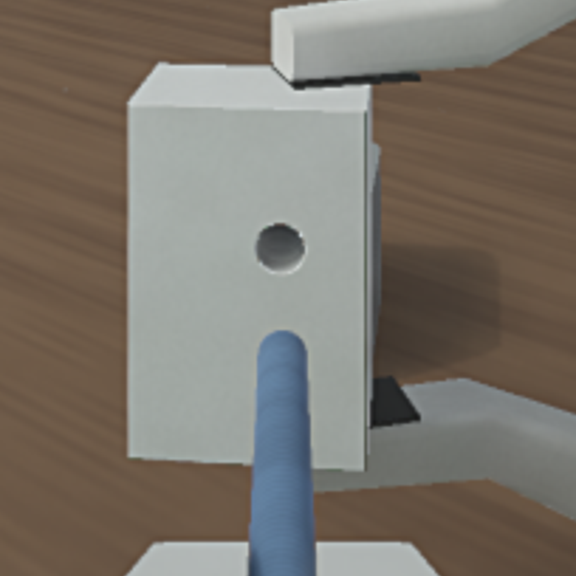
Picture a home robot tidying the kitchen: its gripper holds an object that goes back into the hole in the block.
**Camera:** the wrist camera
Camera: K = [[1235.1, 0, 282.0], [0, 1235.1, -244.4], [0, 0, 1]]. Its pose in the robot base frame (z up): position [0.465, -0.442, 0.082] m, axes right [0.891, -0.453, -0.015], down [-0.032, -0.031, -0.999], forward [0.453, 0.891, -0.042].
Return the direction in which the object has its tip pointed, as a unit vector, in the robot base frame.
[0.45, 0.89, -0.04]
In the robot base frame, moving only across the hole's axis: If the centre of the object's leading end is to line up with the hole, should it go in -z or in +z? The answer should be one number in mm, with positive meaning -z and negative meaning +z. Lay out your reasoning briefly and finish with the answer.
Move right ≈ -2.4 mm, along [0.82, -0.53, -0.23]
Move away from the camera ≈ -3.2 mm, along [-0.21, 0.09, -0.97]
z: -2.4 × -0.23 + -3.2 × -0.97 = 3.7 mm
Answer: -3.7
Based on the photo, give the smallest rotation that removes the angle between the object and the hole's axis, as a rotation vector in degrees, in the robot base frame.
[0, 0, -6]
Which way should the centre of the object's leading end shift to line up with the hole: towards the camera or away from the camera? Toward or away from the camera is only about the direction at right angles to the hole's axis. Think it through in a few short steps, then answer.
Tip at [282, 352], hole at [280, 249]
Gap along the axis ≈ 14.2 mm
Pushed straight in, it lands at [296, 285]
Its miss has a component of 30.8 px away from the camera
Scale that way ≈ 9.78 px/mm
Offset = 30.8 / 9.78 = 3.1 mm
Answer: Towards
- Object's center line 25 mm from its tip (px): [282, 526]
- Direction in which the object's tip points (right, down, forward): [0.00, 0.00, 1.00]
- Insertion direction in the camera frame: [0.10, 0.00, 1.00]
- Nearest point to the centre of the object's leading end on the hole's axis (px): [264, 312]
